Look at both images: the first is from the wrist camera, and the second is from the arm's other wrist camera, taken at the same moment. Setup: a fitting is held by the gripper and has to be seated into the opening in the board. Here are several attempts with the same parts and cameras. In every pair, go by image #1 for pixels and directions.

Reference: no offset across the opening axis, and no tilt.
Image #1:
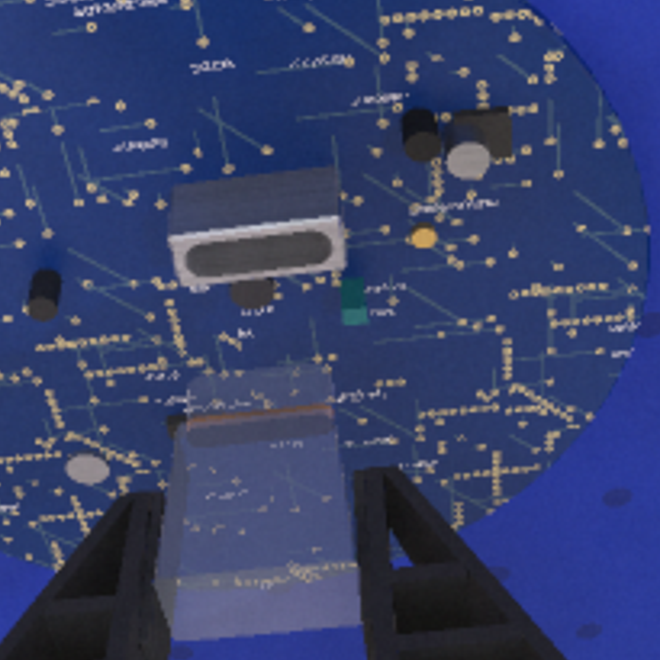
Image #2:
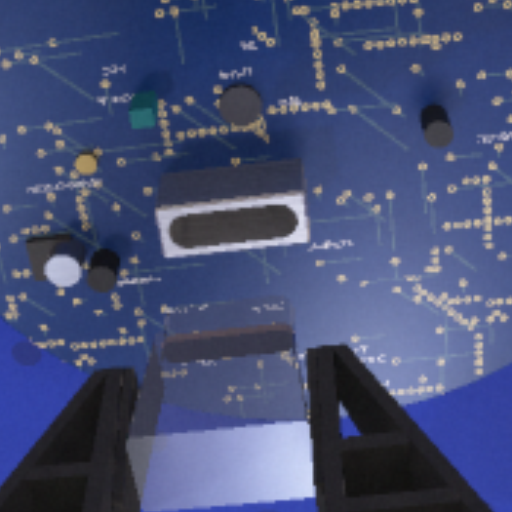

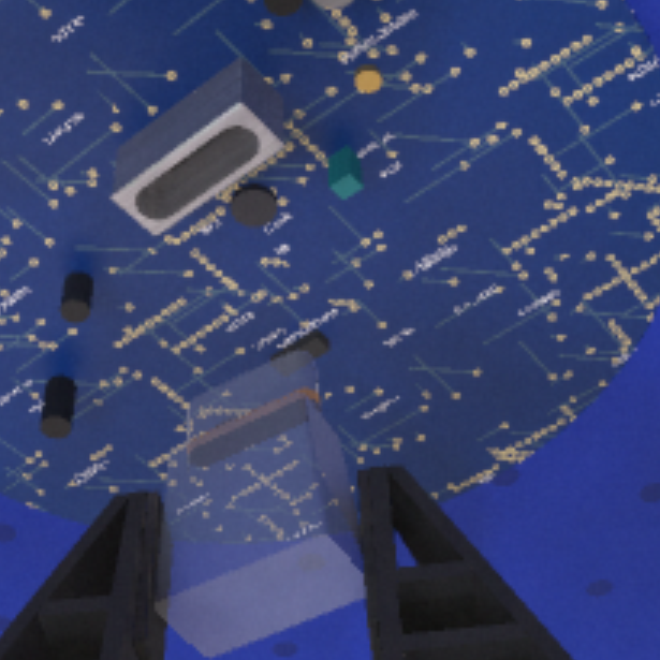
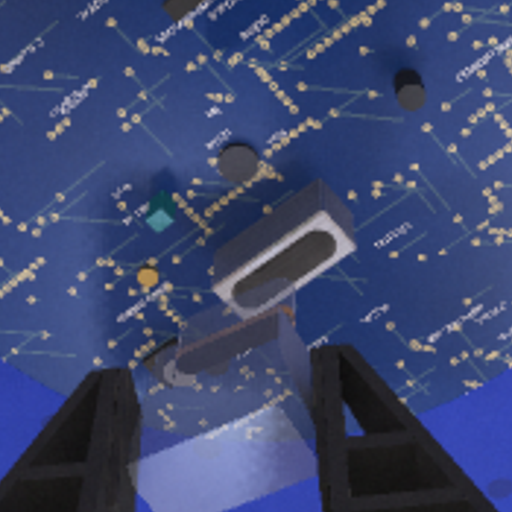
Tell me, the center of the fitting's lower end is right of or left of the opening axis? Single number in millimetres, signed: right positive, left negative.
+6.7
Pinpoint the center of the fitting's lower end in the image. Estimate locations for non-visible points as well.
(250, 383)
